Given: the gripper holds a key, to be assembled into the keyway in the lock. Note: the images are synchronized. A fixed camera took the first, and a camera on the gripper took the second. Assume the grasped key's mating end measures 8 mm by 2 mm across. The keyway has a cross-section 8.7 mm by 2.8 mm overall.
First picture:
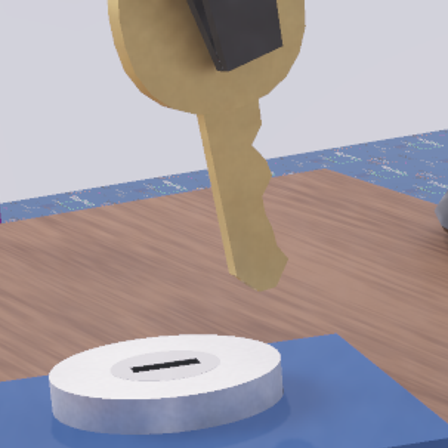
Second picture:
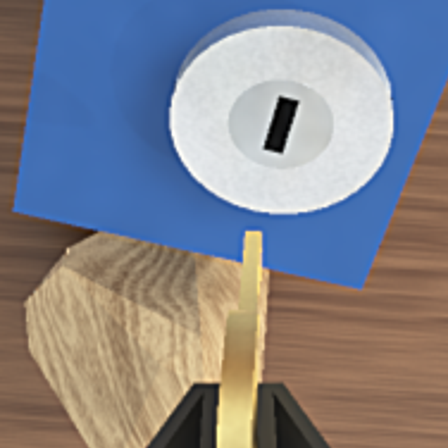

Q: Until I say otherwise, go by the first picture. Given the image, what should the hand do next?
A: Tilt the key's rear end 6 deg right and 2 deg to the far side, pivoting on its leading end. Twist it 13 deg clockwise, as seen from its rear end. Shift the key 13.5 mm left and 3.3 mm to the near side. Then guide it straight in.
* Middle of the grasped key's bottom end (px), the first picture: [264, 287]
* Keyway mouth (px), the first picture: [165, 365]
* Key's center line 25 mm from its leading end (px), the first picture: [226, 98]
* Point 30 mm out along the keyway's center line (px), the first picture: [141, 133]
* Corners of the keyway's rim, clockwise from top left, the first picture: [129, 368], [196, 358], [201, 363], [134, 373]
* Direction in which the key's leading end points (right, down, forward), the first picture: [0.14, 0.91, 0.39]
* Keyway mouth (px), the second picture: [280, 125]
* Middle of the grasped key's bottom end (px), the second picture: [253, 244]
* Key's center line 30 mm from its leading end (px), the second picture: [242, 400]
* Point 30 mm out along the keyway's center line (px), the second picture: [272, 277]
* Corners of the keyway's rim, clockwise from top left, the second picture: [278, 95], [299, 100], [282, 153], [262, 149]
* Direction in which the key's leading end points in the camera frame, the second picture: [0.05, -0.44, 0.89]
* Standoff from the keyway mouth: 8.3 mm
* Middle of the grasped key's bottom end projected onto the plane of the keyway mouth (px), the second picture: [257, 206]
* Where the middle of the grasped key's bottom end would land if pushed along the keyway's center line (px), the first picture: [270, 350]
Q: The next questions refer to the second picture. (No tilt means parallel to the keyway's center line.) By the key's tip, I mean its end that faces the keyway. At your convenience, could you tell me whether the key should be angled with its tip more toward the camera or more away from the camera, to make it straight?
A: Toward
